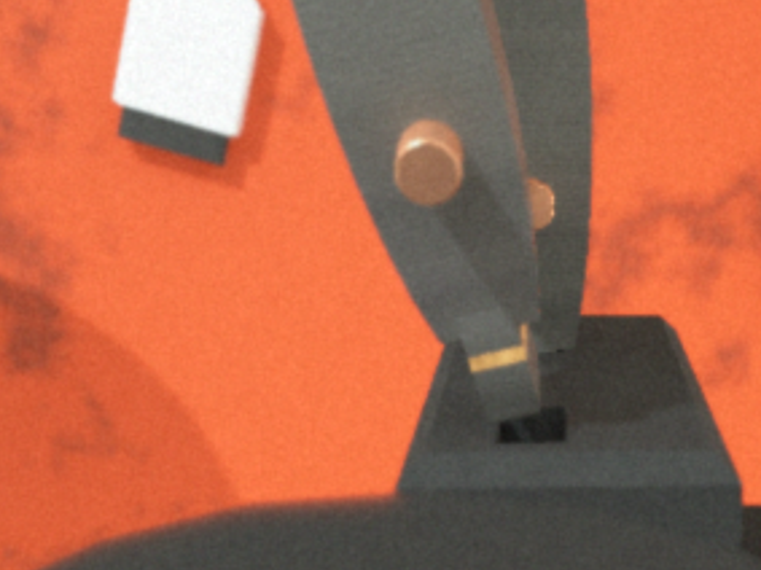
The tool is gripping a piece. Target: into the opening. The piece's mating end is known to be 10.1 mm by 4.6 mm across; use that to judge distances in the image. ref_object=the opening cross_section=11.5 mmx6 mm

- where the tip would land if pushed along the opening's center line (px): [515, 421]
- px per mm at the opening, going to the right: 11.4

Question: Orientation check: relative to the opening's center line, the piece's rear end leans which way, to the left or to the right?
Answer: left
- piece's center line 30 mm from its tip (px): [410, 42]

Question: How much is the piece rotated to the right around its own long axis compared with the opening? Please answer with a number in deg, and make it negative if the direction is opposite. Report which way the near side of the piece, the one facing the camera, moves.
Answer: 0
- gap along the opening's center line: 2.8 mm
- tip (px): [515, 391]
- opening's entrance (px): [531, 424]

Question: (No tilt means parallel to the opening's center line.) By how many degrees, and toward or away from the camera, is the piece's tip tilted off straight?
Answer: 13 degrees, away from the camera.

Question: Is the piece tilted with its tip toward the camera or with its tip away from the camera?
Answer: It's tilted 13° with its tip away from the camera.
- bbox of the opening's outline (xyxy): [495, 406, 566, 443]
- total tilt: 19°
